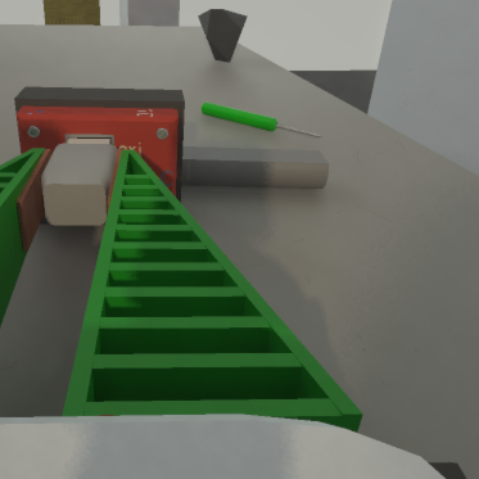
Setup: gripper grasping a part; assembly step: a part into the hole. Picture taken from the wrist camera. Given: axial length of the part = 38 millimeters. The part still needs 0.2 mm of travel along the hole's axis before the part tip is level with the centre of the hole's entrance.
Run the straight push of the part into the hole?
Yes. It's lined up and straight, so guide it straight in.
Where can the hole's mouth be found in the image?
x=90, y=154
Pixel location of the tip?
x=90, y=155
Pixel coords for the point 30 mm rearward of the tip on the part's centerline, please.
x=78, y=193
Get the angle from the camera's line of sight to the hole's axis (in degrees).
23°
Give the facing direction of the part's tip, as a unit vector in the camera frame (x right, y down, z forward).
[-0.05, -0.44, 0.89]
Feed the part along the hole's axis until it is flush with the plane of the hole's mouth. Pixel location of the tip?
x=90, y=154
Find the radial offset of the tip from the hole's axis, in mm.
0 mm
